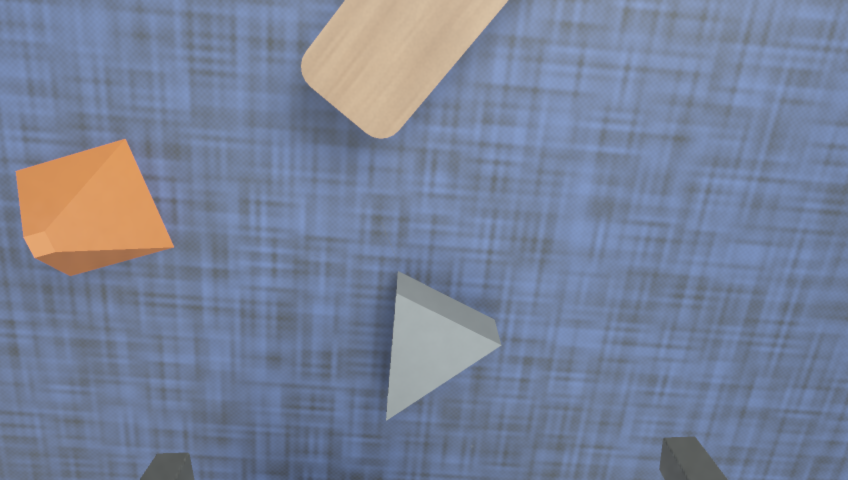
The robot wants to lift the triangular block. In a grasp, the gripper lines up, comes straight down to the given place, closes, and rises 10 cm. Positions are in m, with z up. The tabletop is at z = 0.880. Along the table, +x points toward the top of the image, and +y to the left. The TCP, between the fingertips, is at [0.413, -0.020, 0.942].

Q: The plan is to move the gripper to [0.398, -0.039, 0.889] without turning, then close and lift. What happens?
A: It's held firmly, and lifts cleanly.
